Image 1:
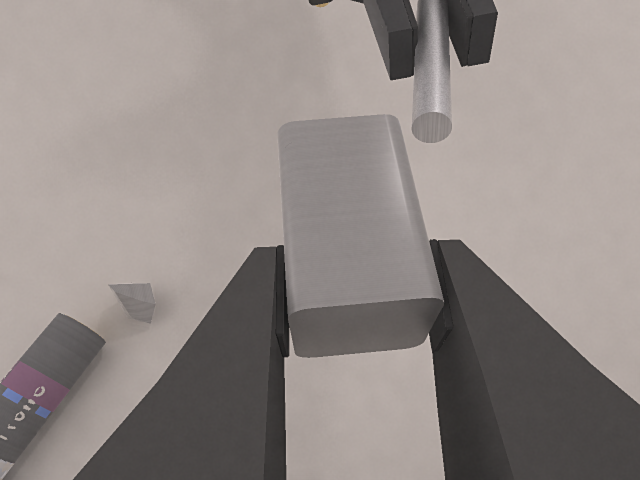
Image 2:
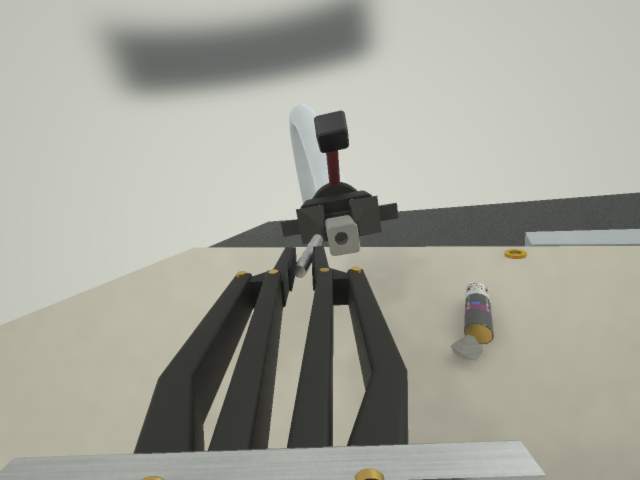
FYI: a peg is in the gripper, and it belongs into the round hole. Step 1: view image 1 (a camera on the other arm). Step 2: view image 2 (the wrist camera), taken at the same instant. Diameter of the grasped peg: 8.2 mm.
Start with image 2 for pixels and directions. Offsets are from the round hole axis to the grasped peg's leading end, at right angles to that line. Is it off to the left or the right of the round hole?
left
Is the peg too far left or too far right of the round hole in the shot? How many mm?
Left, 18.5 mm
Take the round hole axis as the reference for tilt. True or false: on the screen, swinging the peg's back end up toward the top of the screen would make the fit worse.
False
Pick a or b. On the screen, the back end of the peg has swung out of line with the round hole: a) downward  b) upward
a
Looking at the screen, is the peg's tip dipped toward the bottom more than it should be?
No
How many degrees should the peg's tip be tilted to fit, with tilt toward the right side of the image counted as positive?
-12°
